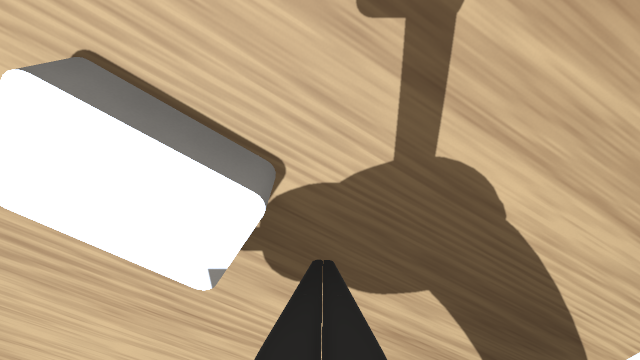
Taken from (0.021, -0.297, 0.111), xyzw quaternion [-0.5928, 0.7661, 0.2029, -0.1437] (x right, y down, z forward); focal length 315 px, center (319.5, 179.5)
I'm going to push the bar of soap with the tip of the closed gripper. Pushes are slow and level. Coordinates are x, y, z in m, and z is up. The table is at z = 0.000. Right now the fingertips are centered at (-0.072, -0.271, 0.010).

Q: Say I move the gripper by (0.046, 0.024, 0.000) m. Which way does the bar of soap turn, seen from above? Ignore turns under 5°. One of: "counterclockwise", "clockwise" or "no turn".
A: counterclockwise
